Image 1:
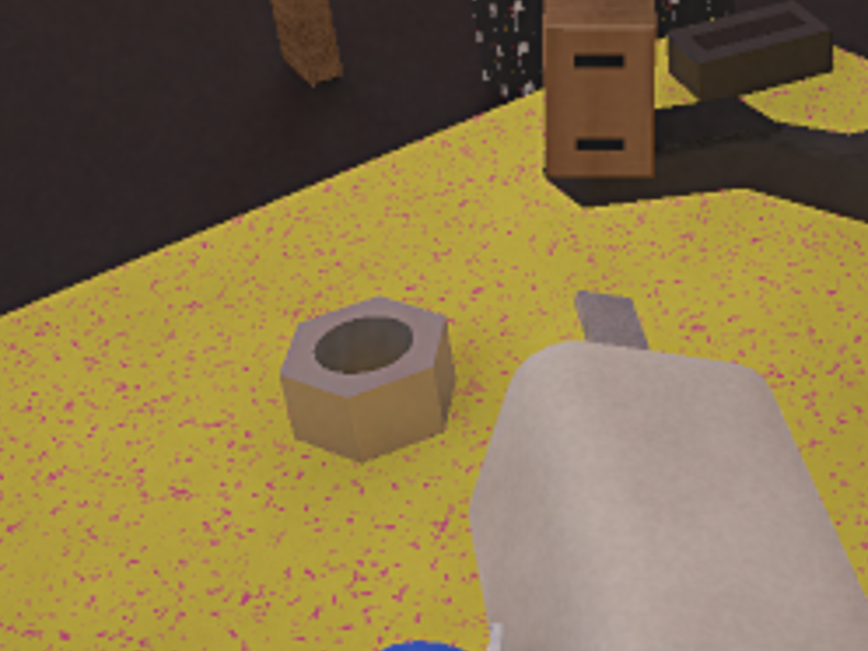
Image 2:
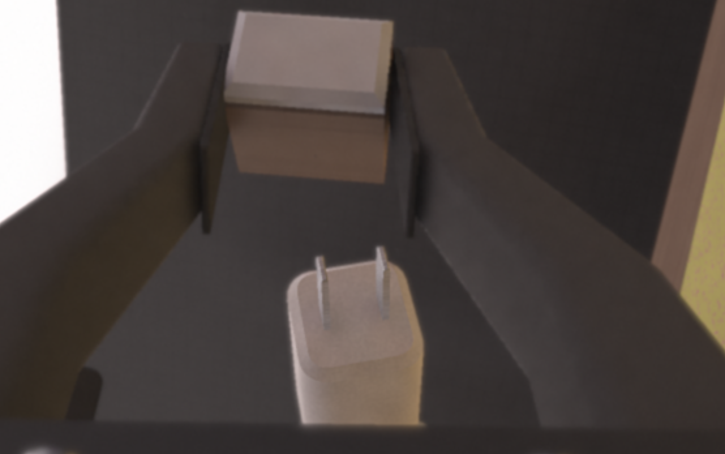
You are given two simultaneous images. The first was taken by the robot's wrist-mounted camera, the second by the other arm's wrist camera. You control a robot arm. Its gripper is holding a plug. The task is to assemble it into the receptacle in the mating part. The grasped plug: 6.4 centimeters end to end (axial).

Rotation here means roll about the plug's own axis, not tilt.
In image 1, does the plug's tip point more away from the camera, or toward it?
away

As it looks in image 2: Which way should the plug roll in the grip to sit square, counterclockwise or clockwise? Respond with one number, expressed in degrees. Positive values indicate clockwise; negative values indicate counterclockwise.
21

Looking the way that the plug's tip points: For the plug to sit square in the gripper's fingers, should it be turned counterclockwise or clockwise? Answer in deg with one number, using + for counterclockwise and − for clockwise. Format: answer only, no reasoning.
21

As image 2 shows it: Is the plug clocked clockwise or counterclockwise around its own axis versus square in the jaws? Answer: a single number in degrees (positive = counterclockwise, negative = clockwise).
21
